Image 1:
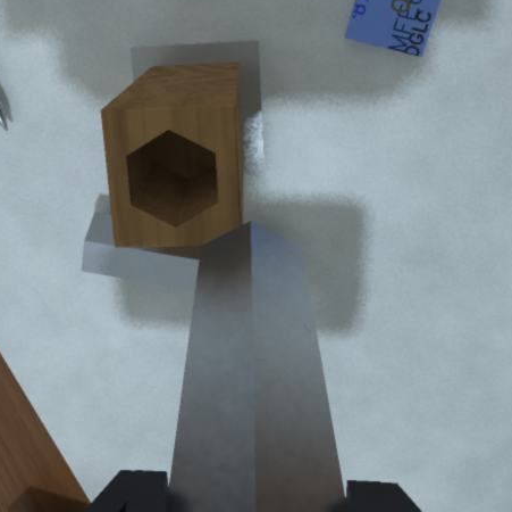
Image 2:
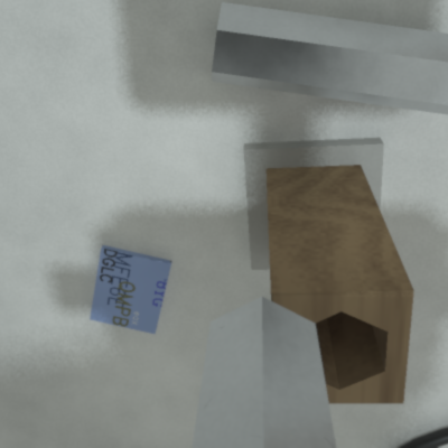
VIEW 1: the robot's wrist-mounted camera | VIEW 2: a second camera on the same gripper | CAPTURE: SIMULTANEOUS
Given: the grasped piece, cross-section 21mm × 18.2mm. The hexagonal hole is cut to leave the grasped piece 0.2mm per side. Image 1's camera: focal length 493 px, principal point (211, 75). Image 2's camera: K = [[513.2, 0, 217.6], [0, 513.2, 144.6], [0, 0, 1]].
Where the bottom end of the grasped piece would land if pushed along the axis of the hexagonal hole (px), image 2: (262, 302)
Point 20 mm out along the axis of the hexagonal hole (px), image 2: (357, 442)
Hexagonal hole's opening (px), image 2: (340, 352)
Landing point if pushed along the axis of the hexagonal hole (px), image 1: (250, 237)

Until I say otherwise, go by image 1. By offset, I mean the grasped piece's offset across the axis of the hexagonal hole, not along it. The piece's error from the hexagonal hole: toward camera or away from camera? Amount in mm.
Away from camera, 9.8 mm.

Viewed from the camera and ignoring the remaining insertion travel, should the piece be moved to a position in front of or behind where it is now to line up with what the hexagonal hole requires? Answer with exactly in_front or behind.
in_front
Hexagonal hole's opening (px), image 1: (172, 179)
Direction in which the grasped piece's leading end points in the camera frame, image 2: [0.08, -0.28, 0.96]

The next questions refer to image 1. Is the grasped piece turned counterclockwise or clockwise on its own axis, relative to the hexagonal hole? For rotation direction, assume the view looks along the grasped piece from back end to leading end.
Clockwise

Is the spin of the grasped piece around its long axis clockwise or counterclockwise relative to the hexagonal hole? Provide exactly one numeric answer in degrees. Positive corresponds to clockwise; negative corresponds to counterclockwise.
1.9
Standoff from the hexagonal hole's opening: 12.0 mm

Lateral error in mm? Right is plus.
17.9 mm

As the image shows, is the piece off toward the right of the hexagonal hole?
Yes

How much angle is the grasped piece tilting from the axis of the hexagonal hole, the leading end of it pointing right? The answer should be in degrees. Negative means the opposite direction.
-1.3
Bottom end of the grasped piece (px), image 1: (251, 270)
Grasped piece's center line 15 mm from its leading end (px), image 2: (263, 414)

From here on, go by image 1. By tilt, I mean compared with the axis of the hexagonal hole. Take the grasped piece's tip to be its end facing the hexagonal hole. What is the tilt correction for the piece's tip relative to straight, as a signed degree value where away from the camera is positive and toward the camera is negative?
+7.1°

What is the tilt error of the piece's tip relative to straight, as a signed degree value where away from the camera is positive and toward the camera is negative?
-7.1°
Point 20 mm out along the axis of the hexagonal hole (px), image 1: (154, 225)
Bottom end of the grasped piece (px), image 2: (262, 348)
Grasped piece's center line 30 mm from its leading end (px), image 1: (254, 431)
